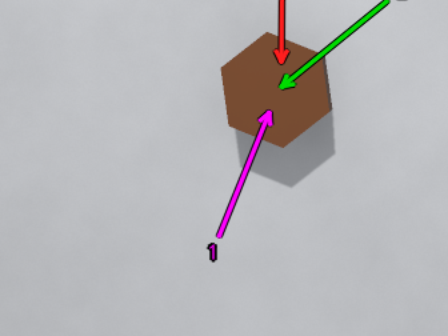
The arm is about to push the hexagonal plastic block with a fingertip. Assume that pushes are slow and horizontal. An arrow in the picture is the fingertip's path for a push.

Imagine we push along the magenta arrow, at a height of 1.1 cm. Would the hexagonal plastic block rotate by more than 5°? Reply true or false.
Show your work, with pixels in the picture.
The push goes from (219, 236) to (269, 112).
In the picture, it goes mostly up.
The center of mass is at (278, 89).
The push's line passes through the center of mass.
Pushing up, through the center of mass, slides it with almost no turn.
Answer: false
